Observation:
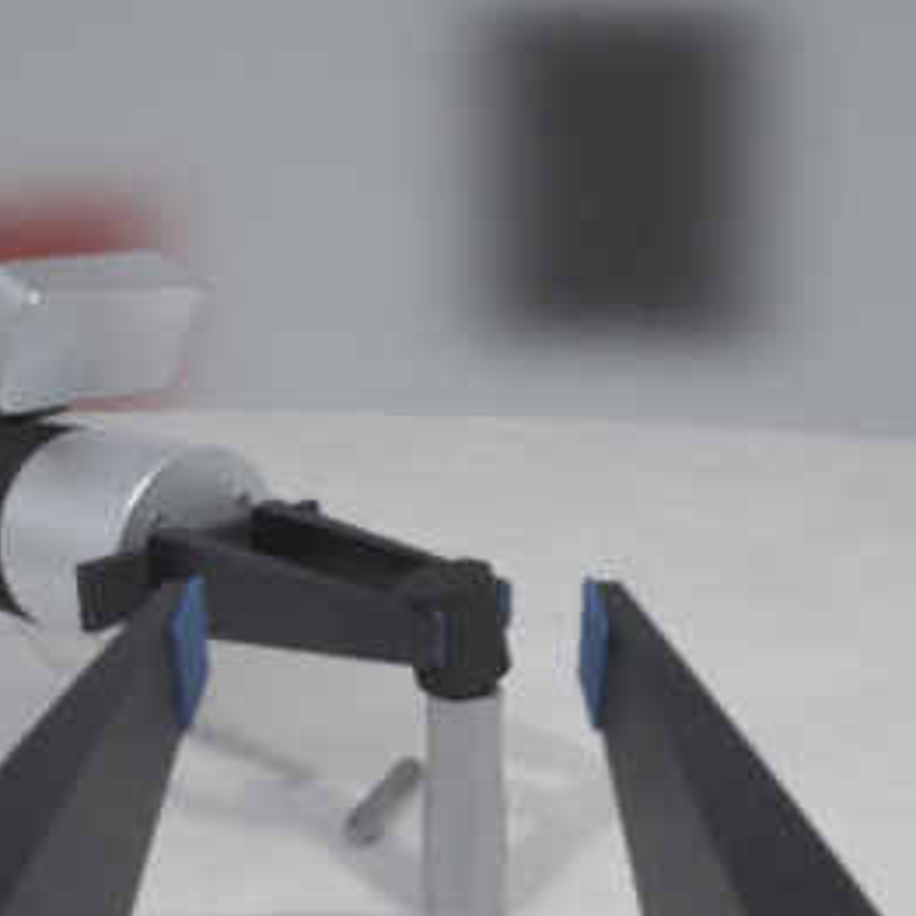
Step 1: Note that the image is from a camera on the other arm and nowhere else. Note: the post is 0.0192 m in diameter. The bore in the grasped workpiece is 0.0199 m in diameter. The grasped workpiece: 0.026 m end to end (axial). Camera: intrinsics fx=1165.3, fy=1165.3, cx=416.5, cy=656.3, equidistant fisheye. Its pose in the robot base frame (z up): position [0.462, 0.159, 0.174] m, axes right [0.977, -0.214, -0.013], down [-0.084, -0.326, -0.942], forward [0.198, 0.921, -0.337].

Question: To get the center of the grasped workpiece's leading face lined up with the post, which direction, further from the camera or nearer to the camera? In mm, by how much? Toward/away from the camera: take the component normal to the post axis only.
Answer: Can't tell exactly from this view: somewhere between 6.0 mm nearer and 5.0 mm further. I'd look again from closer, or from another side.

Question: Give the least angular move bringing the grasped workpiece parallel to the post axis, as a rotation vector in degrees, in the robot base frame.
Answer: [-2, 13, 0]

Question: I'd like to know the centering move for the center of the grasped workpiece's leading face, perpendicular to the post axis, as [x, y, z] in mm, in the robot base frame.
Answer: [0.1, -0.1, 0.0]

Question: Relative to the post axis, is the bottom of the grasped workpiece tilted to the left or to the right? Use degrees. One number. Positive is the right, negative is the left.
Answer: +11.6

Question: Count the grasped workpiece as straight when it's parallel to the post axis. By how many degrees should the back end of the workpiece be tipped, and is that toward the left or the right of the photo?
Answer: 11.6°, toward the right.

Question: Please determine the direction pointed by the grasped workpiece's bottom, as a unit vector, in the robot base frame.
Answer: [0.22, 0.04, -0.98]

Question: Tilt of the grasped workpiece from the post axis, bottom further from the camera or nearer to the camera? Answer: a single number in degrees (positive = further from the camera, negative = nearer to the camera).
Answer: +5.3
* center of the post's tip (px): (464, 687)
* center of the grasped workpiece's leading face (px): (464, 673)
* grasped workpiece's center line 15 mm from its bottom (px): (451, 618)
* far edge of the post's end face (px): (464, 674)
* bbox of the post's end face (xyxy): [426, 674, 502, 701]
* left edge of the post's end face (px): (426, 687)
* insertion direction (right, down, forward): [0.01, 0.94, 0.34]
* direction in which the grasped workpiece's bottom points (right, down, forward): [0.22, 0.89, 0.41]
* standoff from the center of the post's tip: 3.8 mm
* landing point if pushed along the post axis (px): (464, 687)
